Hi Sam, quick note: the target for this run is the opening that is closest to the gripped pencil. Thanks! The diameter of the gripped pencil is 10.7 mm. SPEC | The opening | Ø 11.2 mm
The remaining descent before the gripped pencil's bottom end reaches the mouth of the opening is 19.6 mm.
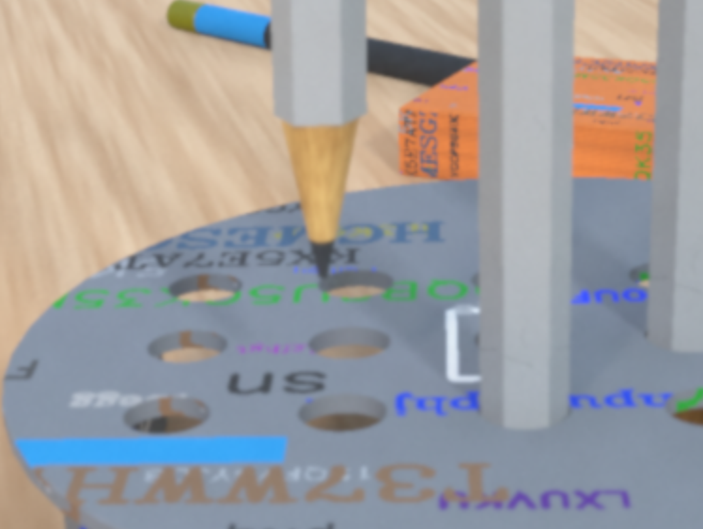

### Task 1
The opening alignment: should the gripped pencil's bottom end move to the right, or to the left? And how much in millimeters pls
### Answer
right, 2 mm
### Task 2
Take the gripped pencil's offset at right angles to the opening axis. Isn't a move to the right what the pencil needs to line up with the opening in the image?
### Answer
Yes
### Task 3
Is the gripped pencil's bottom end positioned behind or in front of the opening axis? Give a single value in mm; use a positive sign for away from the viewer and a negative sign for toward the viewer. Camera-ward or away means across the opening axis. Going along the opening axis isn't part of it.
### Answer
-4
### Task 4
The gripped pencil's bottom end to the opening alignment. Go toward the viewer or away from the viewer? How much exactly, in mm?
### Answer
away, 4 mm
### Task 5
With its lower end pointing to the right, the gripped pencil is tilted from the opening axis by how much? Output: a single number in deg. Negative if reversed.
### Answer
-1
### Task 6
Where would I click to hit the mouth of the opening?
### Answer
[342, 412]
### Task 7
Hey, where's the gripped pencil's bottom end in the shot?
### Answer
[322, 276]
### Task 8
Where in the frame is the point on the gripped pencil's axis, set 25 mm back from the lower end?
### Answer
[319, 69]
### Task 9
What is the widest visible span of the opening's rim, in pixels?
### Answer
89 px
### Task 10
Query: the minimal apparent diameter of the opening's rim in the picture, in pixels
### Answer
38 px
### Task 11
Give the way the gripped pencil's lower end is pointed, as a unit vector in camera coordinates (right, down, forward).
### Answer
[0.06, 0.91, 0.41]
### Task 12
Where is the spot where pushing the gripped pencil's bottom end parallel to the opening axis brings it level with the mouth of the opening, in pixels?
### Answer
[329, 425]
